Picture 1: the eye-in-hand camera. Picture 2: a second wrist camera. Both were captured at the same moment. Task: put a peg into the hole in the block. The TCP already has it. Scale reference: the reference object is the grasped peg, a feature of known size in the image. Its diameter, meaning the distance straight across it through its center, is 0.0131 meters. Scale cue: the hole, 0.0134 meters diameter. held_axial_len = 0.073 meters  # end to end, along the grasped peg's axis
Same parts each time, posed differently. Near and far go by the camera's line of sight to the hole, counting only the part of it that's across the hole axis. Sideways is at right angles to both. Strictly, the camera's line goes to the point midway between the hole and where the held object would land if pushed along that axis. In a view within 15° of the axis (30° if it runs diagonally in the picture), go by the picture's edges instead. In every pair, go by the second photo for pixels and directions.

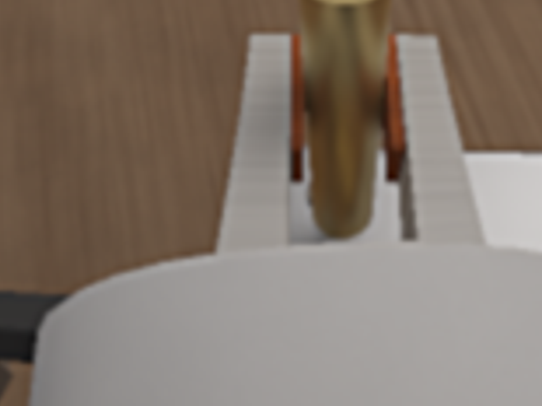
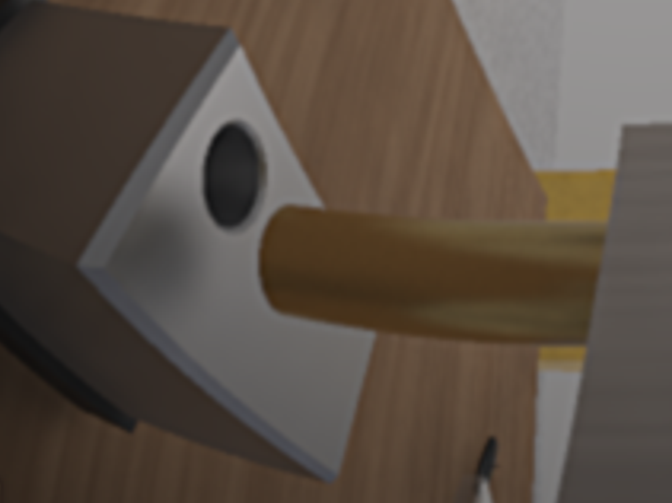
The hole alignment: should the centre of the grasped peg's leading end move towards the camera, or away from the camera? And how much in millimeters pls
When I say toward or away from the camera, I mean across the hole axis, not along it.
away, 4.6 mm

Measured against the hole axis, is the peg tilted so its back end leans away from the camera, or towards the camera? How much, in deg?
towards, 2 degrees

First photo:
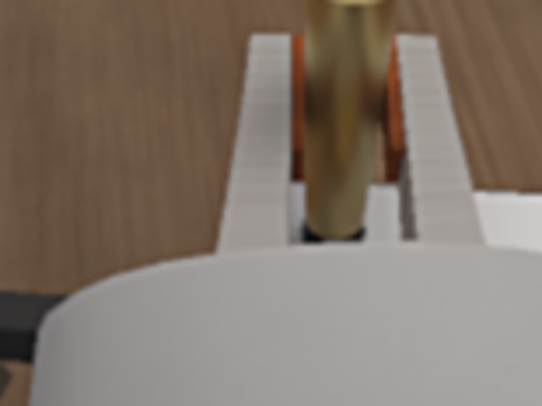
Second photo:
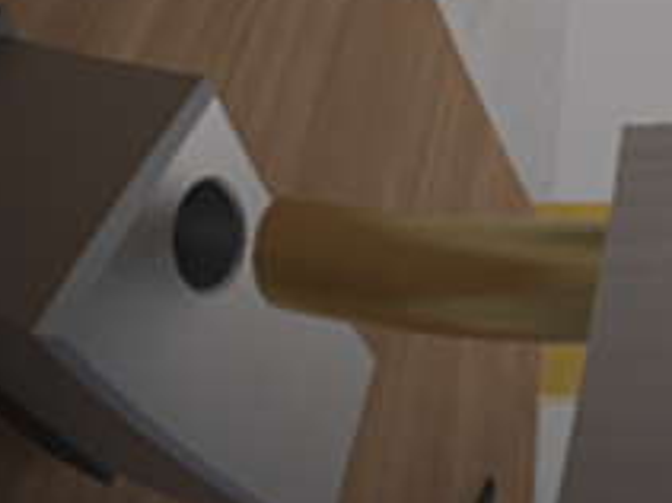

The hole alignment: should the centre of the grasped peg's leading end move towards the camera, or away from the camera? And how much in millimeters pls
0.0 mm

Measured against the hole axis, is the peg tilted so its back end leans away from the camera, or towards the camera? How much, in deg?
0 degrees

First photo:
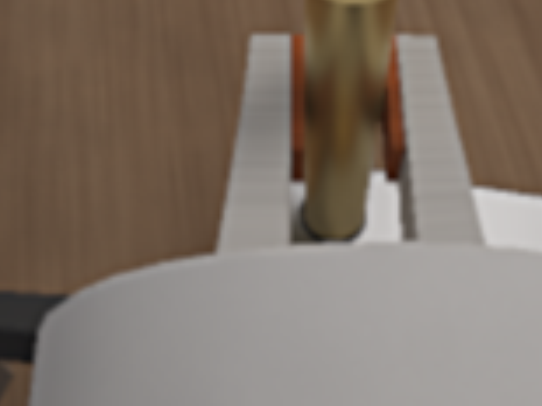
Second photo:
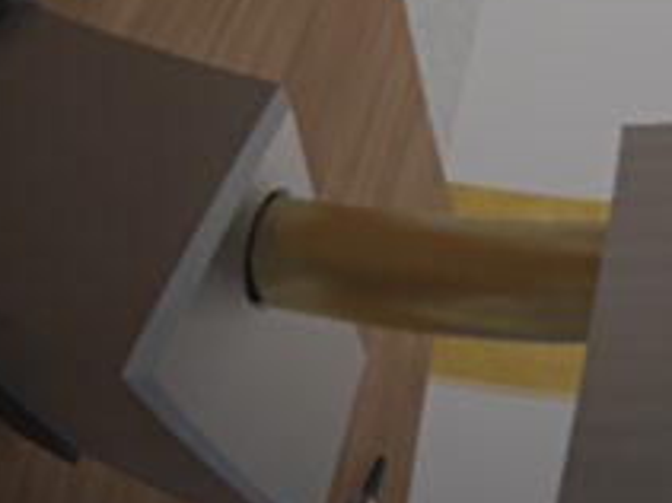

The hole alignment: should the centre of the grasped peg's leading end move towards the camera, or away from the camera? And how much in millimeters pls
0.0 mm

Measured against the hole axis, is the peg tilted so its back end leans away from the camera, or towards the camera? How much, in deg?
towards, 9 degrees

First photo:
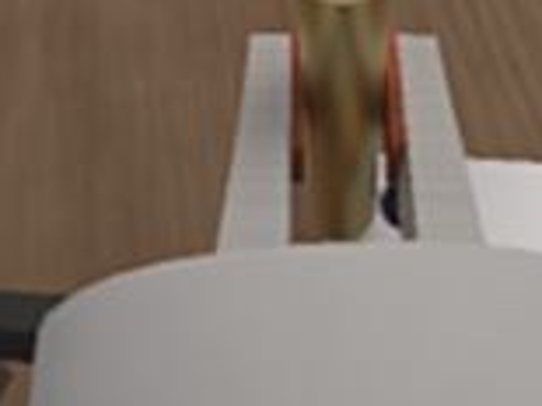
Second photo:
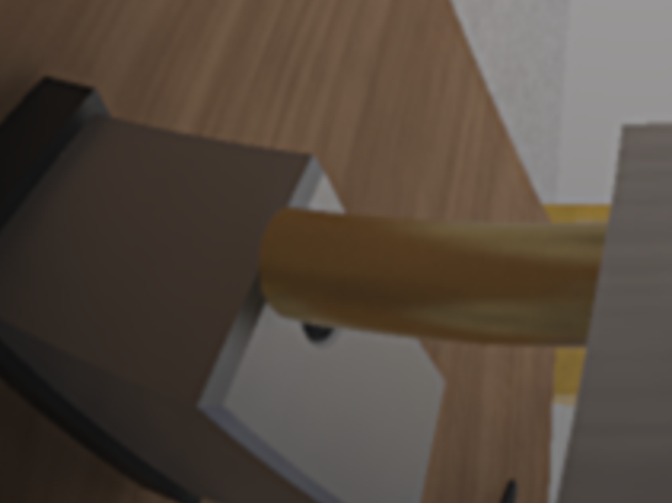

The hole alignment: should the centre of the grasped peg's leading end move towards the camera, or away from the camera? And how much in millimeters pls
away, 14.9 mm

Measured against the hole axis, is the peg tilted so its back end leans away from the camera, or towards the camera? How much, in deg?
towards, 2 degrees
